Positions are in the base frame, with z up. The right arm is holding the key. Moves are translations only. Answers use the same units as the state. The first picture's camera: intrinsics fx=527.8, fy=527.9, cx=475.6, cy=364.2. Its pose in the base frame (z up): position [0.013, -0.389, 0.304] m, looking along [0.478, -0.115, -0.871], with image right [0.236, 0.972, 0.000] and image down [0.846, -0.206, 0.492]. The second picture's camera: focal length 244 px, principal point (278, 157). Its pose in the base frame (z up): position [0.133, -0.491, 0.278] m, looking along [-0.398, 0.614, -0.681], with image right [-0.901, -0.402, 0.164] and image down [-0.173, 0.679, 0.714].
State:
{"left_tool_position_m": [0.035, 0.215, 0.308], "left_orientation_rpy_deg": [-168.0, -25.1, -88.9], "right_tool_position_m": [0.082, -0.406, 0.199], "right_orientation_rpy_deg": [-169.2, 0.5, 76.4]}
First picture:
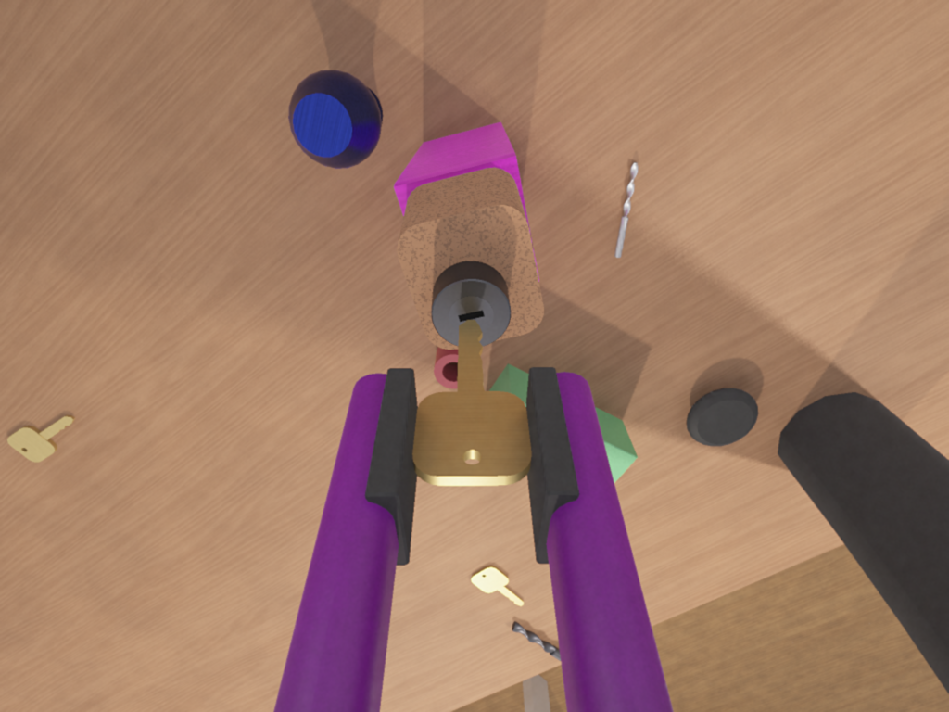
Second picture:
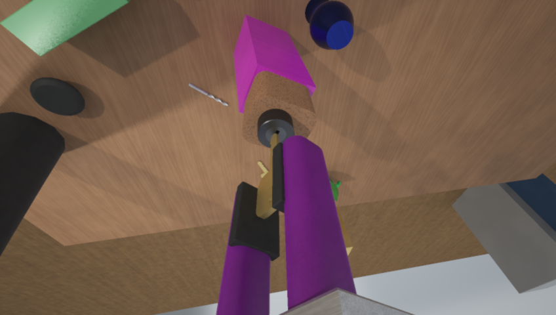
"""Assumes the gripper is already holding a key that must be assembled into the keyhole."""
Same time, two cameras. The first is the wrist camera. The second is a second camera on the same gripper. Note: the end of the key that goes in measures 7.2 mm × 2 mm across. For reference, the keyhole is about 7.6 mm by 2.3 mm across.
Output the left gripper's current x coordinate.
0.035 m

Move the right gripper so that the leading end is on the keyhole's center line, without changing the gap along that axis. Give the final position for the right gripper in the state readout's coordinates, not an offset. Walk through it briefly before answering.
Now at [0.082, -0.406, 0.199]
Move by [-0.001, 0.000, 0.000]
x: 0.082 - 0.001 = 0.081
y: -0.406 + 0.000 = -0.406
z: 0.199 + 0.000 = 0.199
Answer: [0.081, -0.406, 0.199]

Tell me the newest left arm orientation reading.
[-168.0, -25.1, -88.9]
